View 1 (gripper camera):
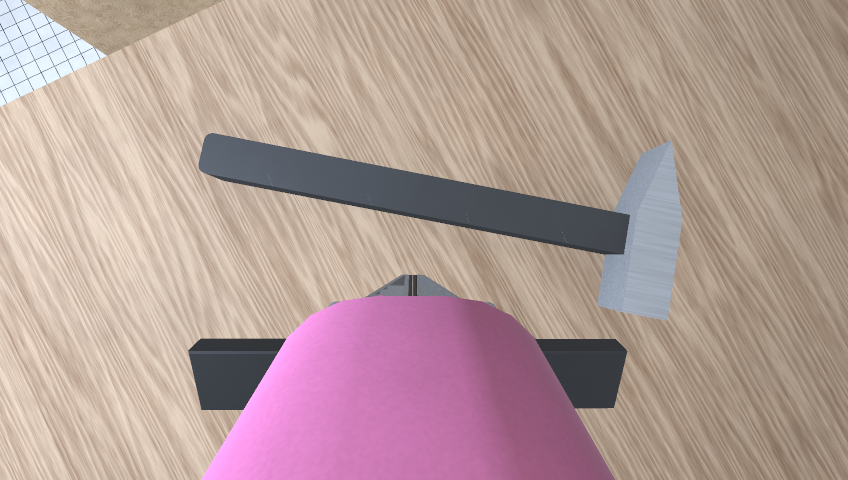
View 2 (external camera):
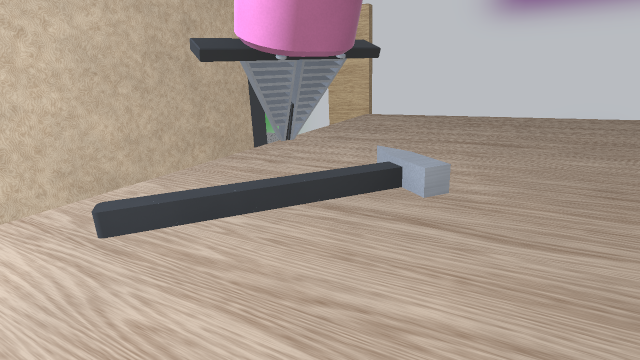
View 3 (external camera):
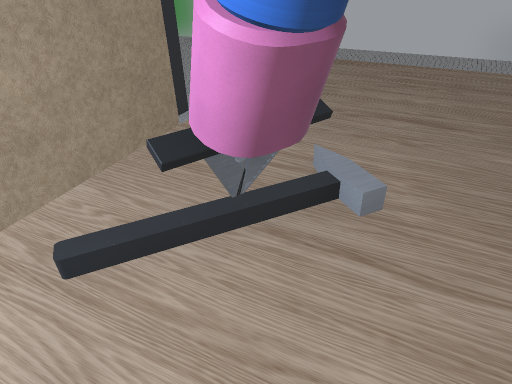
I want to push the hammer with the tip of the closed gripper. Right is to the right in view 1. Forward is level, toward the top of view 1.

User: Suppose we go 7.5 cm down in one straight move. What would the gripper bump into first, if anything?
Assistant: The table
